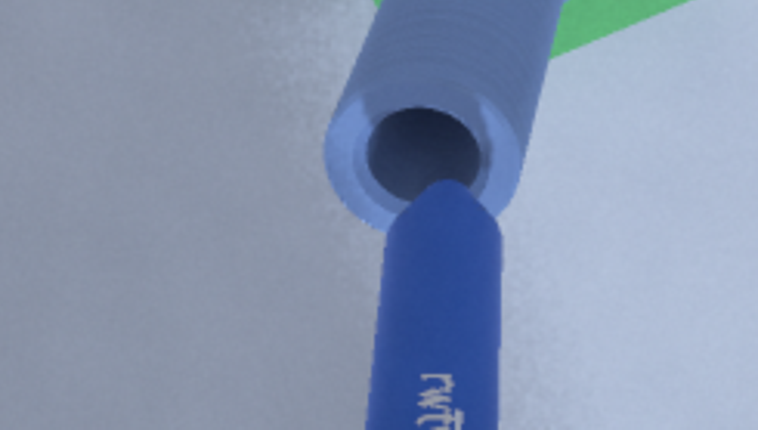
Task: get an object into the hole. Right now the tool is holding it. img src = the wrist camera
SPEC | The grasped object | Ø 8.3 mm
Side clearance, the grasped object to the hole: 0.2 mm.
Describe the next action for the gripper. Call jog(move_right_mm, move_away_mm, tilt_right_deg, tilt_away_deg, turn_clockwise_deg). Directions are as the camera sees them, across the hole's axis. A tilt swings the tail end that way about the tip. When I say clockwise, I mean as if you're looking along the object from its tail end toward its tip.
jog(-2.6, -1.4, -8, -1, 0)
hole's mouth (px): [421, 162]
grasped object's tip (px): [446, 198]
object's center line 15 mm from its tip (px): [437, 344]
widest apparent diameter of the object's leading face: 48 px
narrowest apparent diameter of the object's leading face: 38 px
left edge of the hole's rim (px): [365, 147]
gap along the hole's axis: 1.5 mm
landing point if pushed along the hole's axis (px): [450, 187]
